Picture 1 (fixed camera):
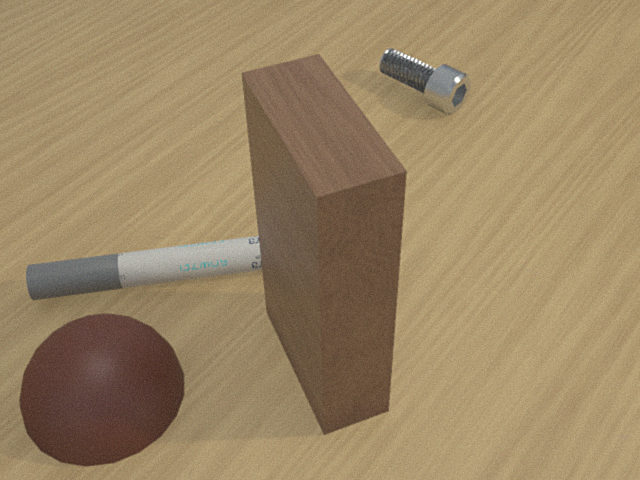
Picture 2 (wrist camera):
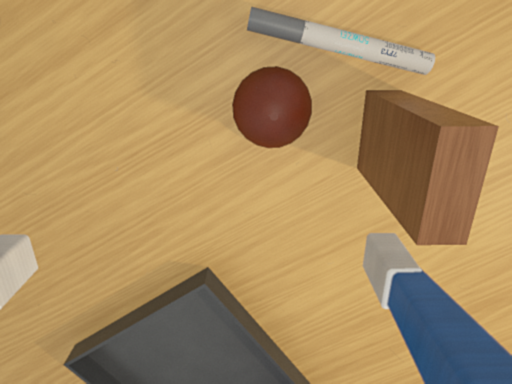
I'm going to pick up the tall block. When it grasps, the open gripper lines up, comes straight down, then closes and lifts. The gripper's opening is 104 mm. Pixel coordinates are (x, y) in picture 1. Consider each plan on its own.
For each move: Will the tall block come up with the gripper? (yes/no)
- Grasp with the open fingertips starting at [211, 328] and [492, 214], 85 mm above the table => yes
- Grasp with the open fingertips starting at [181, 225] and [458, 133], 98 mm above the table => yes
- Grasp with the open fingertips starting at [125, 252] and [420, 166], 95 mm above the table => yes
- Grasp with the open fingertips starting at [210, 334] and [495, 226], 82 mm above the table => yes
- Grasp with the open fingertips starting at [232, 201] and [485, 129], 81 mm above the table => yes
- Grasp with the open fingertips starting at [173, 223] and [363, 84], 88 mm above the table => no
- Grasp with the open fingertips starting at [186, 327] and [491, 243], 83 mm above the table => yes
